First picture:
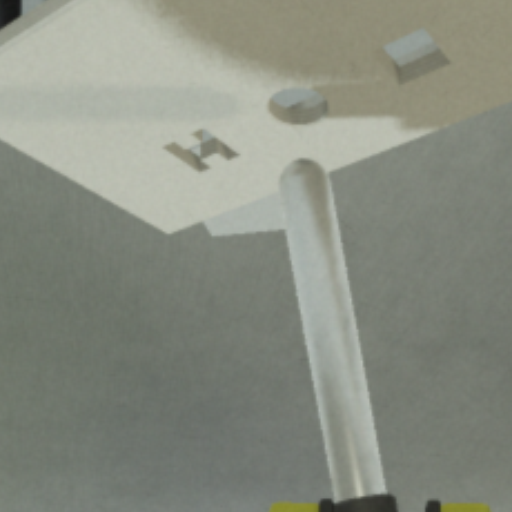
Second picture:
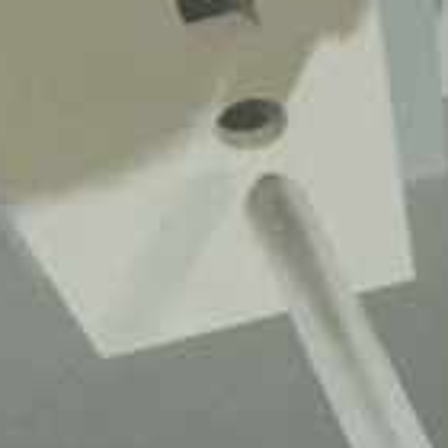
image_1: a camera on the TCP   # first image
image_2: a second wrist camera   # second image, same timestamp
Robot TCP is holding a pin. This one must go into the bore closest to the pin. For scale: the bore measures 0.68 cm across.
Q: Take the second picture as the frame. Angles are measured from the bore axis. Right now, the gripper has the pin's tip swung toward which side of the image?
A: Left

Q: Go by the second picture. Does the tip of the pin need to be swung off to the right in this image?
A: Yes.

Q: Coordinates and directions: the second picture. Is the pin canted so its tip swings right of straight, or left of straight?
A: Left

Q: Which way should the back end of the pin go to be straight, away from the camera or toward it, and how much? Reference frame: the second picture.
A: Away from the camera, 5 degrees.

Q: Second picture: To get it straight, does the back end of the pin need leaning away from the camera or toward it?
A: Away from the camera
